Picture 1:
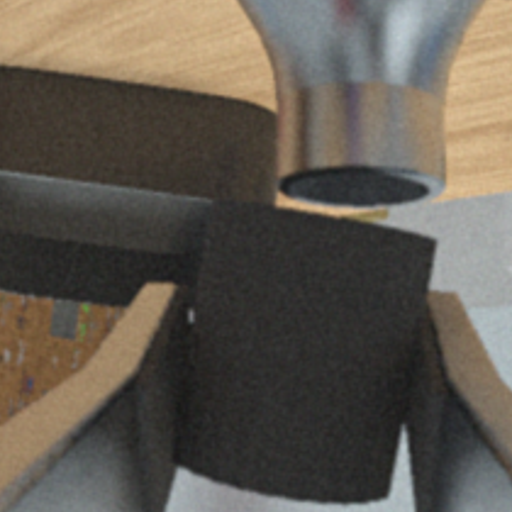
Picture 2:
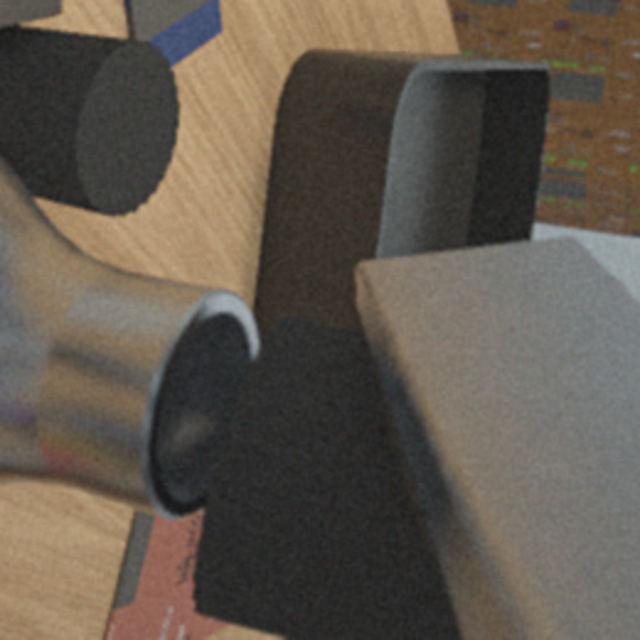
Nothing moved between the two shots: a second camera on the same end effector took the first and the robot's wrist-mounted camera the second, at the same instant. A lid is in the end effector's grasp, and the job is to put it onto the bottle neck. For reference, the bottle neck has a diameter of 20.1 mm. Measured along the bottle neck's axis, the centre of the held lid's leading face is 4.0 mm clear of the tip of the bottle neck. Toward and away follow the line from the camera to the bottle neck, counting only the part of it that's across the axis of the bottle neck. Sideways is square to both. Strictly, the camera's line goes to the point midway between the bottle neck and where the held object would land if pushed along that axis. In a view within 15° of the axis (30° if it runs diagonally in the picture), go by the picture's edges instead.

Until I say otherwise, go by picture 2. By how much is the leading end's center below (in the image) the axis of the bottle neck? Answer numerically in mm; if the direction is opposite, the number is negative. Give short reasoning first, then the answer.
Leading end at [247, 465], bottle neck at [209, 407]
Gap along the axis ≈ 4.0 mm
Pushed straight on, it lands at [203, 455]
Its miss has a component of 47.9 px down in the image
Scale that way ≈ 11.78 px/mm
Offset = 47.9 / 11.78 = 4.1 mm
Final answer: 4.1
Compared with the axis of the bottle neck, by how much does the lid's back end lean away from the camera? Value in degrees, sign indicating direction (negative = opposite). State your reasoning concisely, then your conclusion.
If it were straight, the lid would be seen about 68° from end-on
It's seen about 81° from end-on
Its back end leans 81 - 68 = 13° away from the camera, so its leading end points toward the camera
Final answer: 13
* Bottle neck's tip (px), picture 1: [360, 191]
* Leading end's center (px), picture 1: [325, 220]
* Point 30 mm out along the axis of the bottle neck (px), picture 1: [354, 450]
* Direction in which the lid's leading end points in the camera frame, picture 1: [0.18, -0.98, 0.03]
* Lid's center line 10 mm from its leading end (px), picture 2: [367, 494]
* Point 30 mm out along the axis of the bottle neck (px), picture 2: [577, 473]
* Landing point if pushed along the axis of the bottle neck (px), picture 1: [326, 187]
